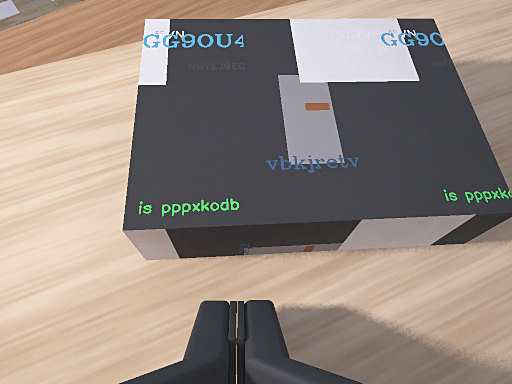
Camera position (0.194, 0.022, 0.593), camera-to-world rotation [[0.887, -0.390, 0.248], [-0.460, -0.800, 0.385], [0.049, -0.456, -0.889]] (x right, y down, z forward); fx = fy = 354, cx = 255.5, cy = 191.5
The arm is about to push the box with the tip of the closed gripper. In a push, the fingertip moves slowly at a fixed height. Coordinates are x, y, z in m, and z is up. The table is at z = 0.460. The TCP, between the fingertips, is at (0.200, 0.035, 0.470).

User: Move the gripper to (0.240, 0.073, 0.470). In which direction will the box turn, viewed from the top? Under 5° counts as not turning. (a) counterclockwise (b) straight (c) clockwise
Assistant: b

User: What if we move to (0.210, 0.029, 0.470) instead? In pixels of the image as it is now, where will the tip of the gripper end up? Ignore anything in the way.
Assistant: (271, 327)

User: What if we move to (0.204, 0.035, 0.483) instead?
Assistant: (247, 311)
